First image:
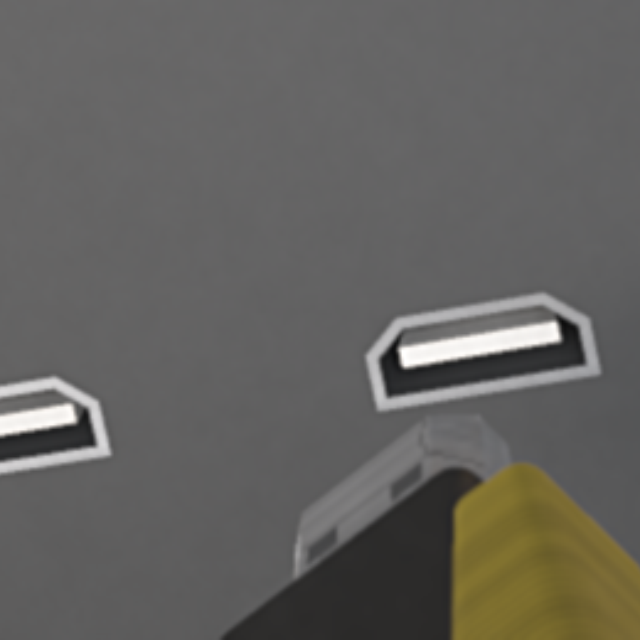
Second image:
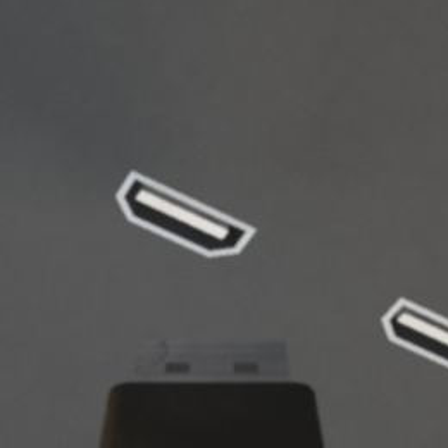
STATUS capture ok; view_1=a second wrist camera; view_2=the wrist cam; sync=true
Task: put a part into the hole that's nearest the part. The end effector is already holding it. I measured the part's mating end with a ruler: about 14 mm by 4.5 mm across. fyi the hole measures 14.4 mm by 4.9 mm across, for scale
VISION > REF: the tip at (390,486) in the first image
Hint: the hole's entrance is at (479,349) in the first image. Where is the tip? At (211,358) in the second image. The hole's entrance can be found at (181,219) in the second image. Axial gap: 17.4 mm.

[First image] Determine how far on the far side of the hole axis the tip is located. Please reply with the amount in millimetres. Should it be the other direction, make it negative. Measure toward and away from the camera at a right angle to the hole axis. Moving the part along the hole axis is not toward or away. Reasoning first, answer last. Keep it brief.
The first image: tip at (390,486), hole at (479,349)
The second image: tip at (211,358), hole at (181,219)
Let g be the gap along the axis, d the offset away from the first image's camera, and s the offset to the right in the first image
s ≈ -4.7 mm
In the first image it looks 7.9 mm out along the axis: 0.39 g + 0.92 d + 0.05 s = 7.9
In the second image it looks 12.6 mm out along the axis: 0.64 g - 0.59 d - 0.49 s = 12.6
Solving: g = 17.4 mm, d = 1.5 mm
=> 1.5

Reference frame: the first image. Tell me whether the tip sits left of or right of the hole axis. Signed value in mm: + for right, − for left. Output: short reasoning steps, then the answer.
Tip at (390,486), hole at (479,349)
Gap along the axis ≈ 17.4 mm
Pushed straight in, it lands at (410,359)
Its miss has a component of 66.9 px left
Scale that way ≈ 14.34 px/mm
Offset = 66.9 / 14.34 = 4.7 mm
=> -4.7

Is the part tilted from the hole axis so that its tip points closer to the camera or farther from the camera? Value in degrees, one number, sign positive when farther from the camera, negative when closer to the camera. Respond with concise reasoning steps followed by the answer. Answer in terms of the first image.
If it were straight, the part would be seen about 29° from end-on
It's seen about 39° from end-on
Its rear end leans 39 - 29 = 10° farther from the camera, so its tip points closer to the camera
=> -10

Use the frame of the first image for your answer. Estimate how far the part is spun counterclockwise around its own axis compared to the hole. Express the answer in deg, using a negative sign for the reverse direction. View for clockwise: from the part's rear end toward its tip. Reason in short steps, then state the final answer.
Across its tip, its midline runs from (301,554) to (482,416)
Matched to the hole, that would run from (272,509) to (509,463)
So it's rolled about 29° counterclockwise
=> 29
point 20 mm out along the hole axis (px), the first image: (472,498)
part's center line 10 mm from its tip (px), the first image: (393,620)
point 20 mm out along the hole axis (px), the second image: (164,361)
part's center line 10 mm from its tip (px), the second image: (211,435)
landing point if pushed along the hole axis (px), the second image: (219,237)
